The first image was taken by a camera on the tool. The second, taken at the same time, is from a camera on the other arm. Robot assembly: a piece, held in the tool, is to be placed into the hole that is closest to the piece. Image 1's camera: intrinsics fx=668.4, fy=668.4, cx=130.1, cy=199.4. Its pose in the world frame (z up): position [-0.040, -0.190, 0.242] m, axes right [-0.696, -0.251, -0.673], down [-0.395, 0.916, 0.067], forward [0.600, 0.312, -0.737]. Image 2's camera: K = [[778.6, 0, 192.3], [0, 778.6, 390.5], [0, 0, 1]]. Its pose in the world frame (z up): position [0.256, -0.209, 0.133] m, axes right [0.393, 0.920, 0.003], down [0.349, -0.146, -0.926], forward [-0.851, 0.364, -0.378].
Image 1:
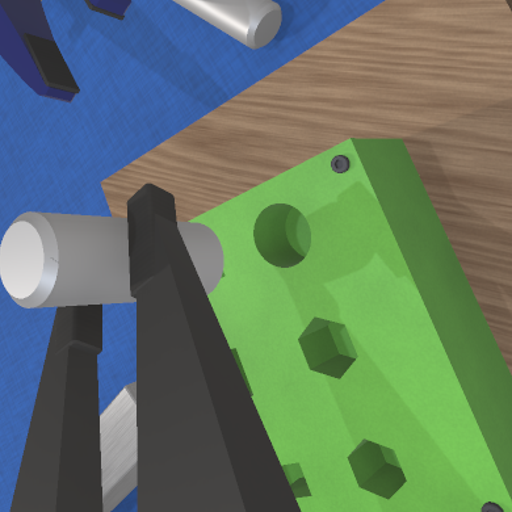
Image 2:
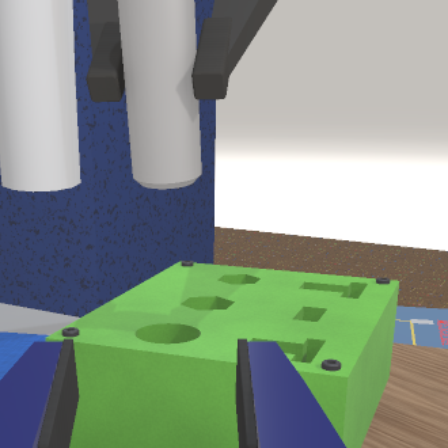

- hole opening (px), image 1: (281, 235)
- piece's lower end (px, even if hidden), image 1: (198, 260)
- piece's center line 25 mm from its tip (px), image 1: (129, 260)
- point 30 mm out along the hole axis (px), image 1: (226, 247)
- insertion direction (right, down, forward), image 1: [0.67, -0.07, 0.74]
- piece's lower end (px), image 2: (167, 181)
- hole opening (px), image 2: (167, 333)
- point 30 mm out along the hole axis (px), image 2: (167, 233)
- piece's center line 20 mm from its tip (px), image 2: (162, 107)
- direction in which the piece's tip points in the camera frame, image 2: [0.05, 0.87, 0.50]
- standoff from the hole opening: 44.3 mm
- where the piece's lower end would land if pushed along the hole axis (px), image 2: (169, 331)
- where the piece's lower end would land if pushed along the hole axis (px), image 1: (285, 241)

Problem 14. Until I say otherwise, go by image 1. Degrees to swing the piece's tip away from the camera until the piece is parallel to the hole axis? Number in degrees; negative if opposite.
1

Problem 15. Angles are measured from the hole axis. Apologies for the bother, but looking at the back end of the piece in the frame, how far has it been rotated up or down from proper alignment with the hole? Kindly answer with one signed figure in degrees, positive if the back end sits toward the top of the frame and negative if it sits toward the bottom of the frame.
+8°

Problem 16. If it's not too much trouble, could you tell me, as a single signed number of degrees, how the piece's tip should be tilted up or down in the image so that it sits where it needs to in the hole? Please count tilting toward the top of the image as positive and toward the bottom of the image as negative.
+8°
